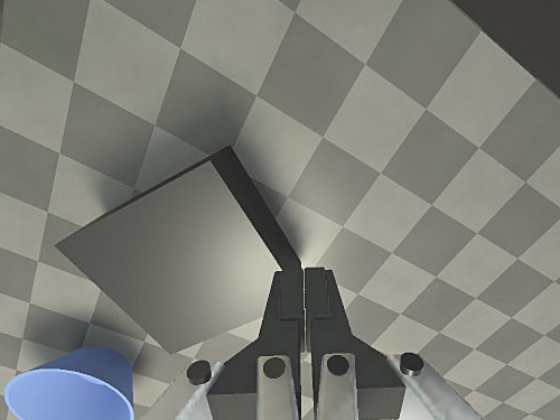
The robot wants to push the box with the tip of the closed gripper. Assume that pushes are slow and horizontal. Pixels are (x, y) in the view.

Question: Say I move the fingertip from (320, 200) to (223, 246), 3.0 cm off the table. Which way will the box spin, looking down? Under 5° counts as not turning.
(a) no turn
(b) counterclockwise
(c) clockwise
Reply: a

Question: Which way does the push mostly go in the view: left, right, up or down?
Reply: left
